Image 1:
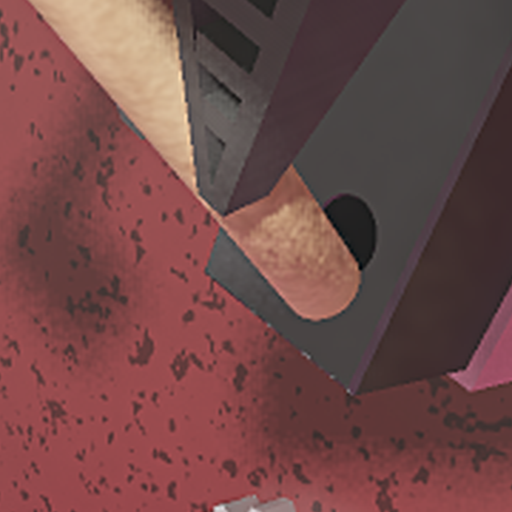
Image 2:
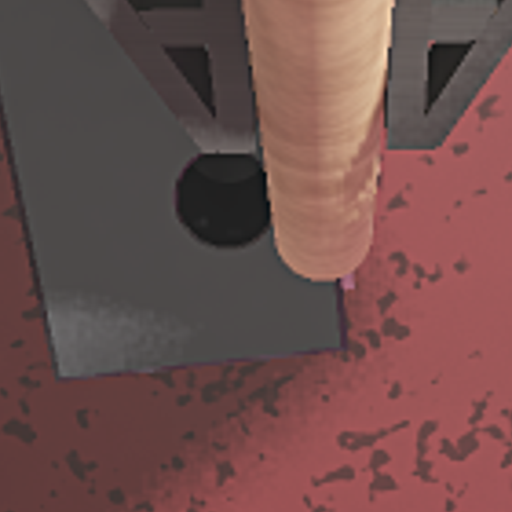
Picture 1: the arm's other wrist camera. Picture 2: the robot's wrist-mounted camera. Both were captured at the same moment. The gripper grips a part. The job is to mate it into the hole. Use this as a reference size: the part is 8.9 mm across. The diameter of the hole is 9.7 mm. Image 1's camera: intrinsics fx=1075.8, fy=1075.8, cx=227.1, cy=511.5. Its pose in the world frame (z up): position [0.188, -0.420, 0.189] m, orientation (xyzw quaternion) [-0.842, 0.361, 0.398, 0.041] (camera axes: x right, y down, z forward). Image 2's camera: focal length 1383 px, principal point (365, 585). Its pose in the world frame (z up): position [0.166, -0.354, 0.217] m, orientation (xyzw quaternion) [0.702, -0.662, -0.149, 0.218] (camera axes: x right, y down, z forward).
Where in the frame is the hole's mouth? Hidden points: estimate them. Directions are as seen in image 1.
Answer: (344, 235)
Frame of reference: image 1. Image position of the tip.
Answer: (322, 283)
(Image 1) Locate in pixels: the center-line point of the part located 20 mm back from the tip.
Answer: (256, 195)
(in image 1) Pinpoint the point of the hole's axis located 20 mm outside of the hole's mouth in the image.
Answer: (233, 243)
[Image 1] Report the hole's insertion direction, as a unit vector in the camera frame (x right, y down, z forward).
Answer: [0.70, -0.22, 0.68]
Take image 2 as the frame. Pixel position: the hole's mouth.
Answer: (226, 200)
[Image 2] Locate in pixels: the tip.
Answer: (323, 232)
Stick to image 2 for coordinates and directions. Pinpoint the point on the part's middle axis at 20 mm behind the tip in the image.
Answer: (321, 150)
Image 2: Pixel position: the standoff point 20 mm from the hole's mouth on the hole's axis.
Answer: (224, 260)
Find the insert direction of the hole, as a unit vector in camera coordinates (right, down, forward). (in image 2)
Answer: [-0.08, -0.50, 0.86]
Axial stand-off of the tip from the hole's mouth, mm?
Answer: 14 mm
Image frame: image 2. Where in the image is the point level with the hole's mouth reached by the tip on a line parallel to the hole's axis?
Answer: (316, 193)
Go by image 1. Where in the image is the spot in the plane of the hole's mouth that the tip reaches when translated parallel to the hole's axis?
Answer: (393, 274)
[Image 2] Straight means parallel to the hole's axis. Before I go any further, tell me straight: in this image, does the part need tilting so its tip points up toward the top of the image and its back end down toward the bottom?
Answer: Yes
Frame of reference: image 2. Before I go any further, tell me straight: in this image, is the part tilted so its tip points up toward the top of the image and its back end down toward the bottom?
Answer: No
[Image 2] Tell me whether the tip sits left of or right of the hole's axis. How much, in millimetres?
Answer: 9 mm right
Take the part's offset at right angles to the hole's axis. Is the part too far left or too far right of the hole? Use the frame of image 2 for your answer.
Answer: right
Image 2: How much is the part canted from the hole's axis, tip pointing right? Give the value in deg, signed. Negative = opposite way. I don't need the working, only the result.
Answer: 2
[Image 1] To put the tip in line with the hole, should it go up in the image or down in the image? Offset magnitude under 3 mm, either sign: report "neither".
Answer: up
